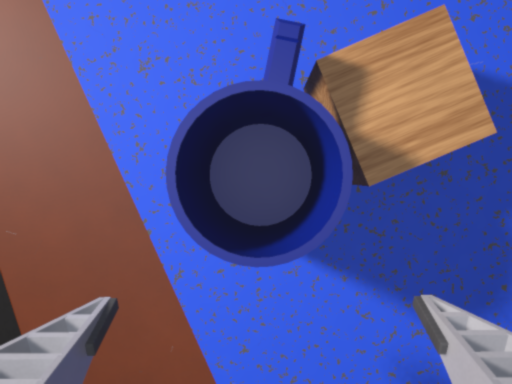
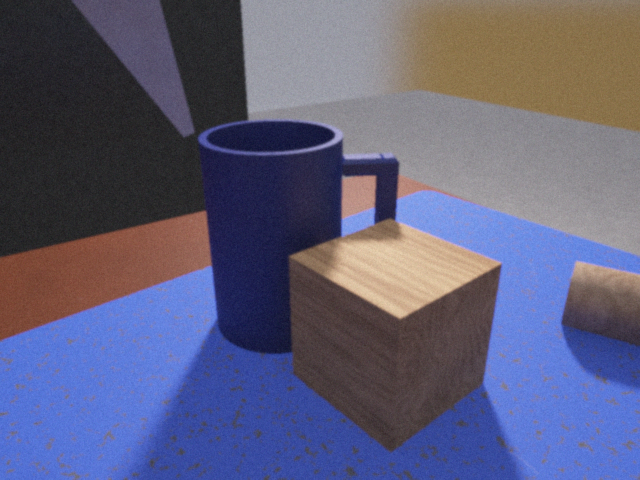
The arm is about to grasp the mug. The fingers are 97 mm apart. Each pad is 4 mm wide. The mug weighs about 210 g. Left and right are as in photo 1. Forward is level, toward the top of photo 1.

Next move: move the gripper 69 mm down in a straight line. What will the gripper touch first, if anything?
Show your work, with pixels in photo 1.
Path of the gripper's tip: (264, 301) to (264, 259)
Height above the table: 119 mm to 50 mm
Nothing is in the way.
Answer: Nothing
